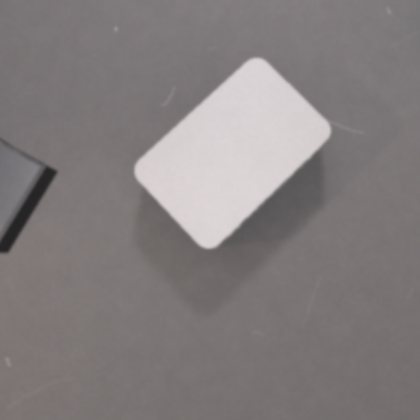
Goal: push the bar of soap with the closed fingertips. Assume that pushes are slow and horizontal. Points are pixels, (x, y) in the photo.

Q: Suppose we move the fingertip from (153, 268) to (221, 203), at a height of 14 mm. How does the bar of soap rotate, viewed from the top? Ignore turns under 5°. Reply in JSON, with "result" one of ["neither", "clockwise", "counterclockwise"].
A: {"result": "counterclockwise"}
